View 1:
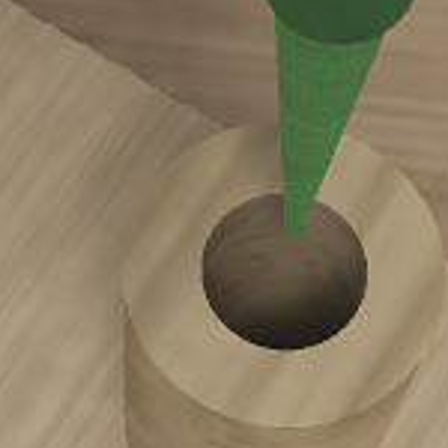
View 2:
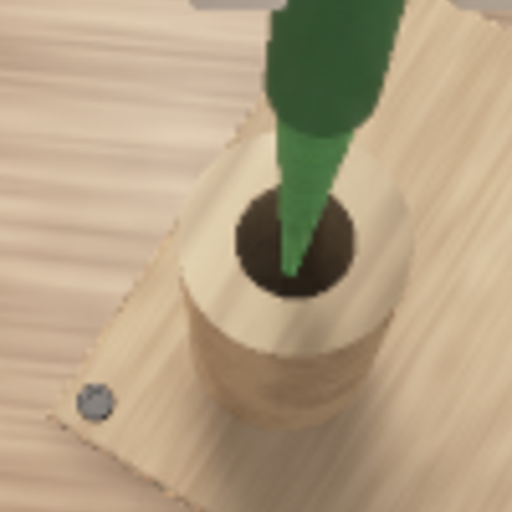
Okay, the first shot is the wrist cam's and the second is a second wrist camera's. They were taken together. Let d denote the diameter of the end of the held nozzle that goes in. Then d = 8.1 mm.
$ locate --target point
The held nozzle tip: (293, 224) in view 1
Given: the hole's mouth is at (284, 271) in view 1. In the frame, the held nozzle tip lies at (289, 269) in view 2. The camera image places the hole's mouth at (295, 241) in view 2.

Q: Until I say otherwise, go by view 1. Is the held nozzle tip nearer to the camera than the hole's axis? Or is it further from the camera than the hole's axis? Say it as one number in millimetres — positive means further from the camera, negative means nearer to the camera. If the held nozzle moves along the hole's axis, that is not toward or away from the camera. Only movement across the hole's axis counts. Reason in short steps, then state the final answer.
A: View 1: leading end at (293, 224), hole at (284, 271)
View 2: leading end at (289, 269), hole at (295, 241)
Let g be the gap along the axis, d the offset away from view 1's camera, and s the offset to the right in view 1
s ≈ -0.1 mm
In view 1 it looks 4.0 mm out along the axis: 0.35 g + 0.94 d = 4.0
In view 2 it looks -3.4 mm out along the axis: 0.31 g - 0.95 d + 0.08 s = -3.4
Solving: g = 1.0 mm, d = 3.9 mm
=> +3.9

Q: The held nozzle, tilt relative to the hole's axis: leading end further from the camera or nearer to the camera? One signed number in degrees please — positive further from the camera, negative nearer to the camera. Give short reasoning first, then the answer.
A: If it were straight, the held nozzle would be seen about 22° from end-on
It's seen about 19° from end-on
Its rear end leans 22 - 19 = 3° nearer to the camera, so its leading end points further from the camera
=> +3
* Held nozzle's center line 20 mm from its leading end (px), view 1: (309, 137)
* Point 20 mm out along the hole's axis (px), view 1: (304, 180)
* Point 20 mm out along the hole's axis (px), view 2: (303, 180)
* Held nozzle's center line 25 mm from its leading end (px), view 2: (304, 186)
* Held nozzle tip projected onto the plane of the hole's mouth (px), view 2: (289, 272)
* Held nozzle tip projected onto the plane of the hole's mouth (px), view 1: (292, 229)

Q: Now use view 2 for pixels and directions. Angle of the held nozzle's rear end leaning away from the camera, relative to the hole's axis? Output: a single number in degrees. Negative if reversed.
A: +2

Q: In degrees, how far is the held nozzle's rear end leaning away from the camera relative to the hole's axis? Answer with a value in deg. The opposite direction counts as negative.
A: +2
